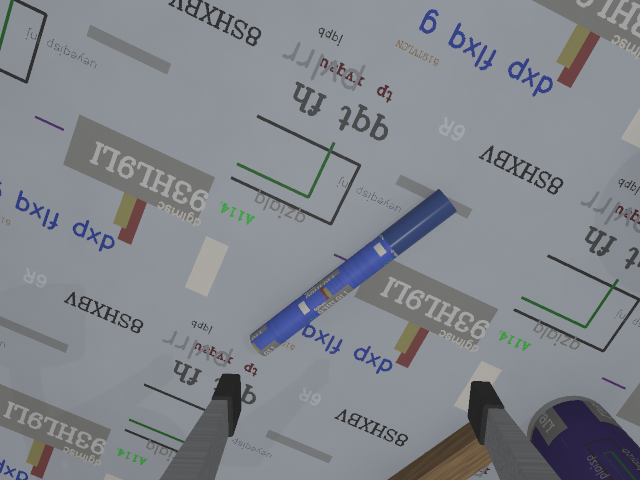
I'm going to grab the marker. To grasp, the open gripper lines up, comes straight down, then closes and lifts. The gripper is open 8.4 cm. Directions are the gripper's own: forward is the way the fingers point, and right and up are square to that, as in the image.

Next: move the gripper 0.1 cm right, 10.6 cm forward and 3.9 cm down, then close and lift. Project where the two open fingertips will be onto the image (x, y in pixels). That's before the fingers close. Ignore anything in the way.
(276, 350) and (415, 354)

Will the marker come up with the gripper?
No
